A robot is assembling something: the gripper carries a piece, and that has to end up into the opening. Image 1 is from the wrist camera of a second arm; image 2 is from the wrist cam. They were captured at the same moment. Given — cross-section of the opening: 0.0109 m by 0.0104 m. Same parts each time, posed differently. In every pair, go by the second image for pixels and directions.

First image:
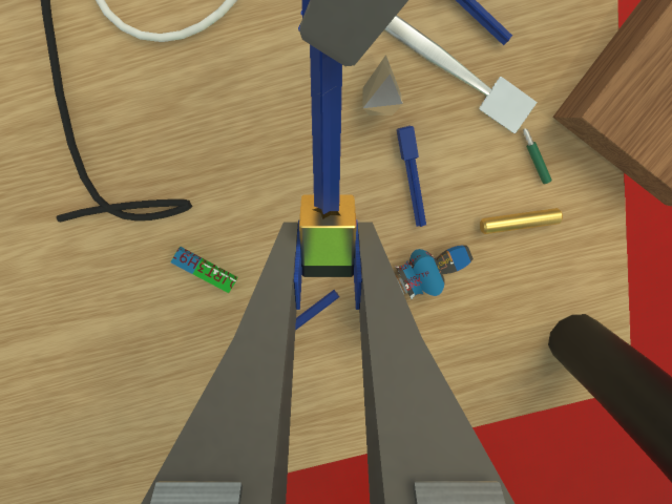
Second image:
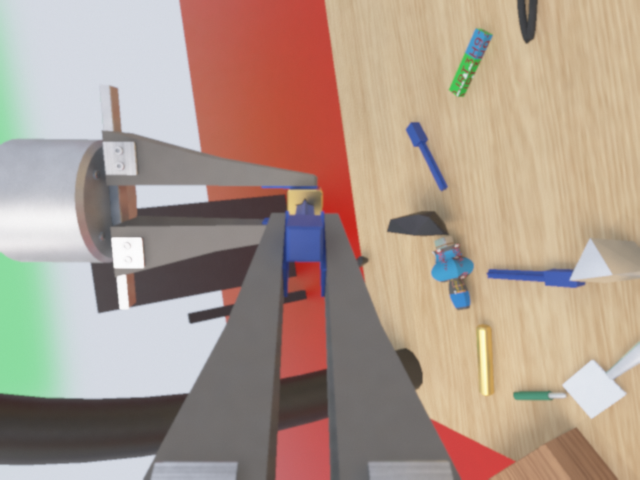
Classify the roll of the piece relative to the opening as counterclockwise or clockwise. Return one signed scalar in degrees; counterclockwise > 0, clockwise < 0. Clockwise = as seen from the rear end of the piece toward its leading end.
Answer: 0.0
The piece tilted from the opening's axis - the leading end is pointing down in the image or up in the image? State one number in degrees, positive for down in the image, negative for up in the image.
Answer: 0.0
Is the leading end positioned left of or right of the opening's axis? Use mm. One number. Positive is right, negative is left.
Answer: 0.0
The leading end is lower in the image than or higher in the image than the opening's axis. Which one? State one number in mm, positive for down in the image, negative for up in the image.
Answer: 0.0
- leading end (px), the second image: (304, 208)
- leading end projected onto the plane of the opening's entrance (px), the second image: (304, 208)

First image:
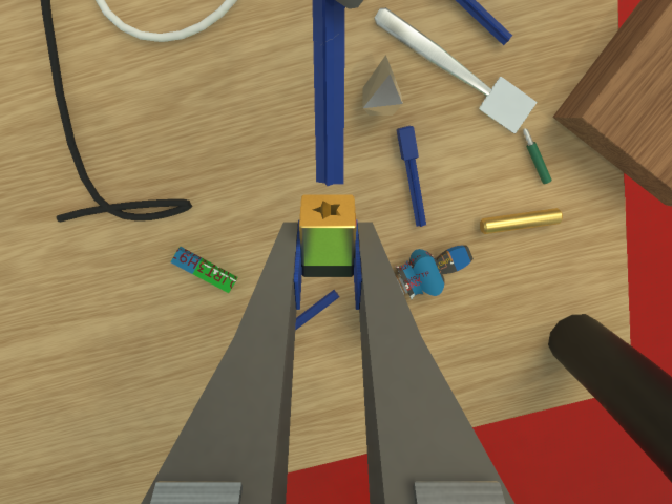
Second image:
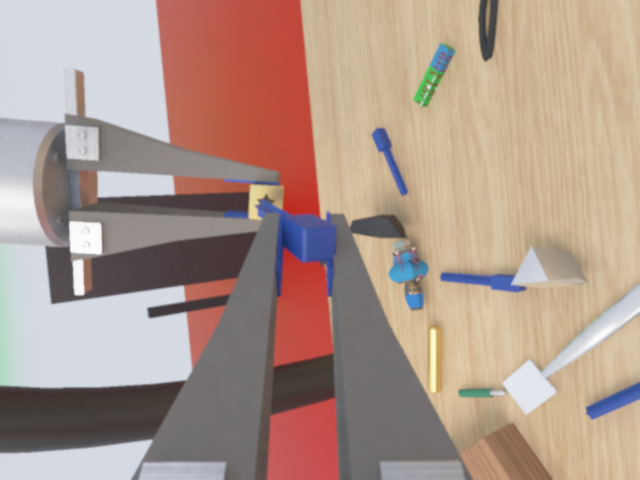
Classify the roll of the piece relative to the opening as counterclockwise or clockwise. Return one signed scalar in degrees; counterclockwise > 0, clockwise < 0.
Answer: 3.7
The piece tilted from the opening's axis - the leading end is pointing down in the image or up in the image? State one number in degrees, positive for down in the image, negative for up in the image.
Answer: -0.6
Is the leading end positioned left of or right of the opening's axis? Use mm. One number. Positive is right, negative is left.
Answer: -1.7
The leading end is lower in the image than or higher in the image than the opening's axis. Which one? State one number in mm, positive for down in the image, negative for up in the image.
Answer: 0.9
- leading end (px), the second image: (262, 207)
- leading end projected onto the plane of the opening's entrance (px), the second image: (263, 204)
